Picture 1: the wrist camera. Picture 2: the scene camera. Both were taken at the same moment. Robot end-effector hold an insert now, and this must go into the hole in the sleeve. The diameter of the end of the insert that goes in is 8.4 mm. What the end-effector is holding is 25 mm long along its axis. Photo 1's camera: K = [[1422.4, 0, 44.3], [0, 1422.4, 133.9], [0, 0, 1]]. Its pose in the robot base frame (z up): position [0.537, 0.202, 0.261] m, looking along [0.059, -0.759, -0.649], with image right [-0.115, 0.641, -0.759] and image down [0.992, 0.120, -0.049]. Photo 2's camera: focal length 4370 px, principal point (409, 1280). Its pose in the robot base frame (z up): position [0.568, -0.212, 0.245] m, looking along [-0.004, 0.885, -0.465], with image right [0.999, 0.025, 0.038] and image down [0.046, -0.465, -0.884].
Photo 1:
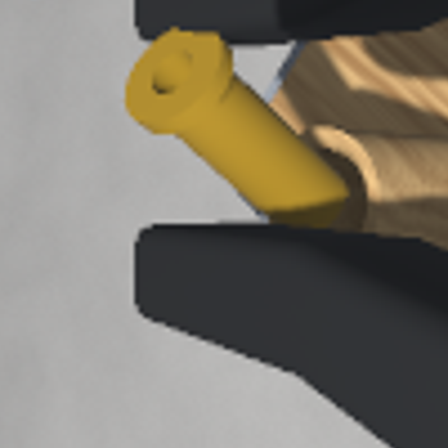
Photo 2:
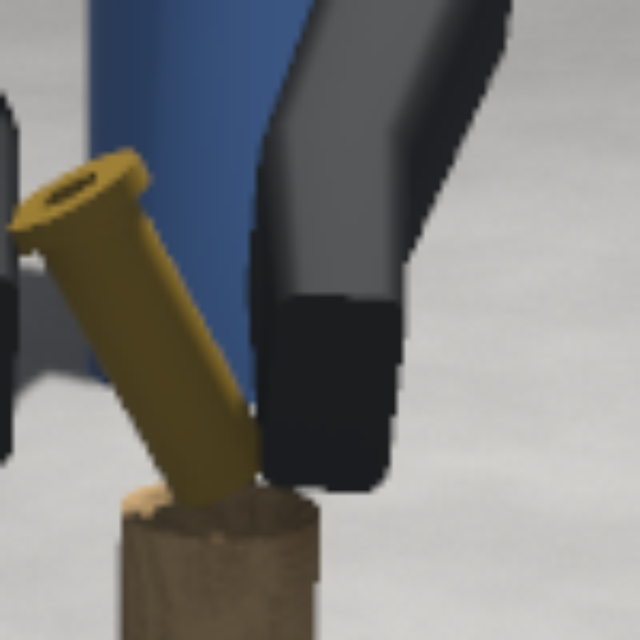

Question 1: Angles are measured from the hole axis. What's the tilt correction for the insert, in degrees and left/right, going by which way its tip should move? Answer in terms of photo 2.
28.8° left
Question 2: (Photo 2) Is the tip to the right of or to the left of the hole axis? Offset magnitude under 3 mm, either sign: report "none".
none
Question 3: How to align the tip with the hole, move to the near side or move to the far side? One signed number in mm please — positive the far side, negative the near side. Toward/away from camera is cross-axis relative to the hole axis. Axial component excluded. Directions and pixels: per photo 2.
-1
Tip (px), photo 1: (311, 202)
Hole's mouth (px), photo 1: (320, 199)
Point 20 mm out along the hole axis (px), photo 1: (188, 195)
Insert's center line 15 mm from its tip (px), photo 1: (229, 126)
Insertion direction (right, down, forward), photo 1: [0.76, 0.05, 0.65]
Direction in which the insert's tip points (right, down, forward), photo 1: [0.64, 0.52, 0.56]
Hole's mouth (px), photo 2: (220, 508)
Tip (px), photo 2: (225, 478)
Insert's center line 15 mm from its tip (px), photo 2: (131, 305)
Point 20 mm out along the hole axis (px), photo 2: (225, 246)
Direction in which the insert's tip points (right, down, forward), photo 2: [0.45, 0.78, 0.44]
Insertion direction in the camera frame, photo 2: [-0.04, 0.88, 0.47]
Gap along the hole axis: 2 mm
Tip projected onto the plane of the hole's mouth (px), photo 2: (224, 506)
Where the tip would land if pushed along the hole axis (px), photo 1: (324, 202)
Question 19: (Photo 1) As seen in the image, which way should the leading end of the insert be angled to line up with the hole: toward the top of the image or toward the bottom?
top
